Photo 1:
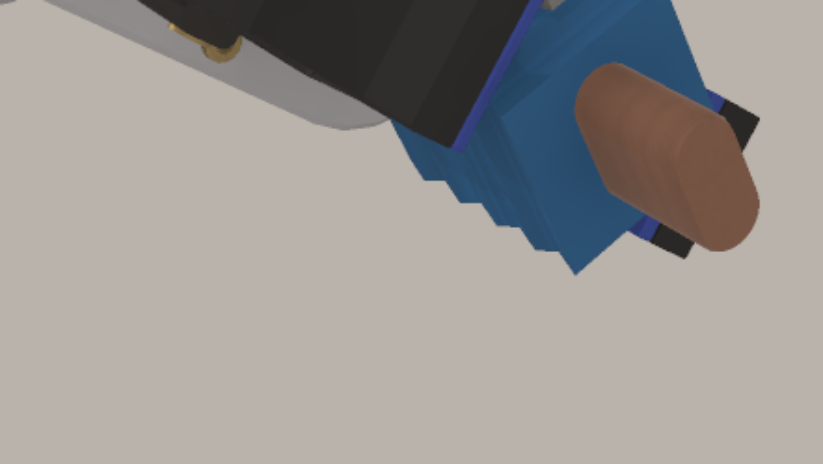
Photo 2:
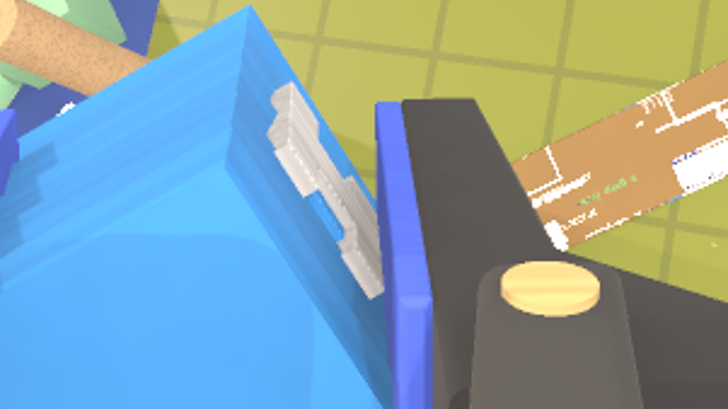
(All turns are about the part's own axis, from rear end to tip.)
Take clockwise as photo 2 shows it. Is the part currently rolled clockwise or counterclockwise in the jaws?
Counterclockwise
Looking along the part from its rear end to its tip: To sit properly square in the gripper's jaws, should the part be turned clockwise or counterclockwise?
Clockwise
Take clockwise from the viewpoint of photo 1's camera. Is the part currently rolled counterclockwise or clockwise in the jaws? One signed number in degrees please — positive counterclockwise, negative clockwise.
-30
